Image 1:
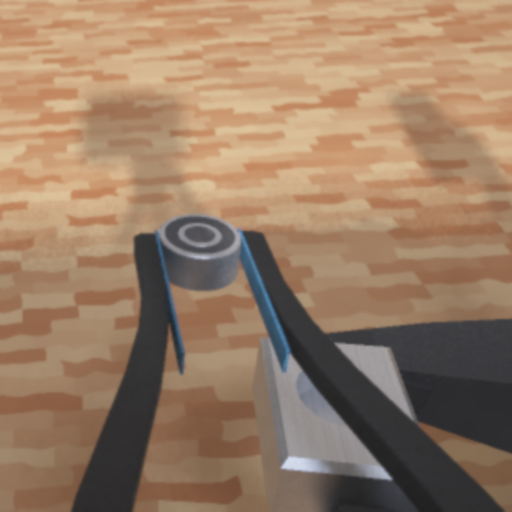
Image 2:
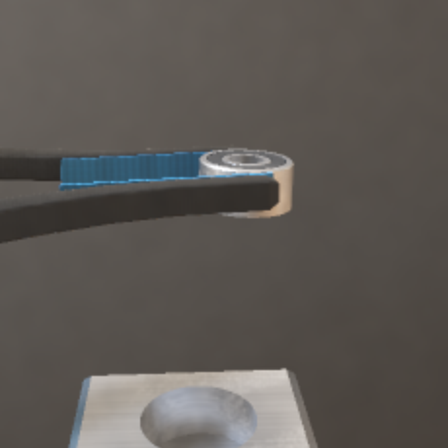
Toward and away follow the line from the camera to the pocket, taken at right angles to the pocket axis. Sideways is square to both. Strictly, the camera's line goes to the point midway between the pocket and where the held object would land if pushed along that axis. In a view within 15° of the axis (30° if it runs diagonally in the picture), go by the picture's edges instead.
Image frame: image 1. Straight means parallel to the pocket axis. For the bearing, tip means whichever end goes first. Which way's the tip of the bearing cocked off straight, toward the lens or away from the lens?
Toward
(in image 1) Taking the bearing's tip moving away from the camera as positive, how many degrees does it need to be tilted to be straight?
3.5°
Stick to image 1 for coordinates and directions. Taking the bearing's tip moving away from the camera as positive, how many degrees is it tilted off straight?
-3.5°
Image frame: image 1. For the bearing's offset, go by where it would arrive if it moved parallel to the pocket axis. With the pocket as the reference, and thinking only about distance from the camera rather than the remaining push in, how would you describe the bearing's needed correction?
Closer to the camera
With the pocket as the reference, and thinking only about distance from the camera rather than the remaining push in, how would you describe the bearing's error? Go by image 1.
Further from the camera than the target
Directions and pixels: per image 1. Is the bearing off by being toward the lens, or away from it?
Away from the lens, 3.5 mm.
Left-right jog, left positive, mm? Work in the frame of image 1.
-33.9 mm
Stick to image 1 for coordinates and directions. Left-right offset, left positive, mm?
33.9 mm
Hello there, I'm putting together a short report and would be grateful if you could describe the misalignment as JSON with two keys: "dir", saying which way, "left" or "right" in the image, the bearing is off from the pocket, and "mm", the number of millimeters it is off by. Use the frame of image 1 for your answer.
{"dir": "left", "mm": 33.9}
